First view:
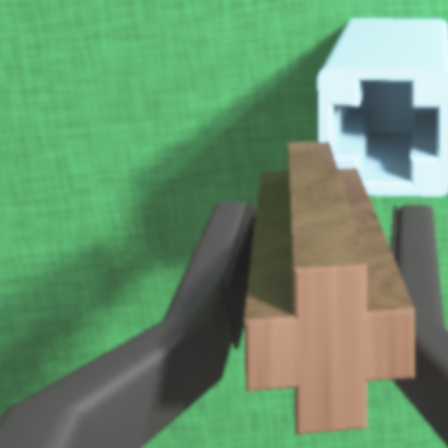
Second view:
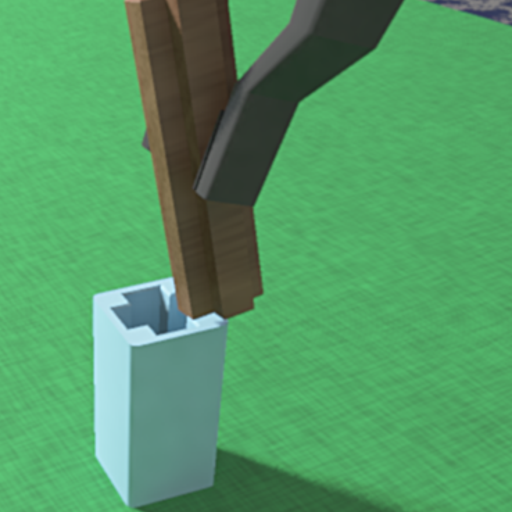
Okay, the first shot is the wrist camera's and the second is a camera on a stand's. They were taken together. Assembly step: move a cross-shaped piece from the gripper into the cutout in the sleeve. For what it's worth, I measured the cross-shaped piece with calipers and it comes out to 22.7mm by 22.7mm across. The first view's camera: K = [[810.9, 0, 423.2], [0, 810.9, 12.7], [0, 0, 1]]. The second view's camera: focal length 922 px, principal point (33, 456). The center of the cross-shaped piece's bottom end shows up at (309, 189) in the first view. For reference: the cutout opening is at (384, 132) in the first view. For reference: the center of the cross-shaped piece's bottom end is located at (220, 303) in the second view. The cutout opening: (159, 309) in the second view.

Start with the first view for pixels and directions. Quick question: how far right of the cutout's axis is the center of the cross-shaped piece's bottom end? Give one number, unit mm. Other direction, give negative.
-13.6
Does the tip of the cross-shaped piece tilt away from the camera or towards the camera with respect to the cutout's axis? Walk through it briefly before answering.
Tip at (309, 189)
50 mm back along its center line: (319, 261)
If it were straight, that would be at (266, 299)
The difference has a component of 46.9 px towards the camera
At about 5.22 px/mm, that's 46.9 / 5.22 = 9.0 mm
Its back end leans asin(9.0 / 50) = 10° that way, so its tip points away from the camera
Answer: away
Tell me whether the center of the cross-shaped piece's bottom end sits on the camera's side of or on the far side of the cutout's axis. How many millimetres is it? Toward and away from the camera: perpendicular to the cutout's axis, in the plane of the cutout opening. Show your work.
The first view: tip at (309, 189), cutout at (384, 132)
The second view: tip at (220, 303), cutout at (159, 309)
Let g be the gap along the axis, d the offset away from the first view's camera, and s the offset to the right in the first view
s ≈ -13.6 mm
In the first view it looks 16.1 mm out along the axis: 0.32 g + 0.94 d + 0.1 s = 16.1
In the second view it looks 2.0 mm out along the axis: 0.86 g + 0.09 d + 0.51 s = 2.0
Solving: g = 8.8 mm, d = 15.6 mm
Answer: far side, 15.6 mm
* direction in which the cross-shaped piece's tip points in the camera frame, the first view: [-0.17, -0.04, 0.98]
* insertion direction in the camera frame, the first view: [0.01, -0.18, 0.98]
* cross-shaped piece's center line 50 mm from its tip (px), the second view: (195, 130)
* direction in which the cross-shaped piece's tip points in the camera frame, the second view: [0.24, 0.82, 0.52]
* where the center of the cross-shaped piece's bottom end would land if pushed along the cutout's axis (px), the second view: (218, 328)
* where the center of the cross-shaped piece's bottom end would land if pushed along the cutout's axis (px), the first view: (314, 175)
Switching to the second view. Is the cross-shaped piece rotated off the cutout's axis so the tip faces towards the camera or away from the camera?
towards
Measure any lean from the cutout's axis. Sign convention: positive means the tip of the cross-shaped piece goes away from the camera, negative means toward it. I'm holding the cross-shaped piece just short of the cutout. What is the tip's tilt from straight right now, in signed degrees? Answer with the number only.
-6
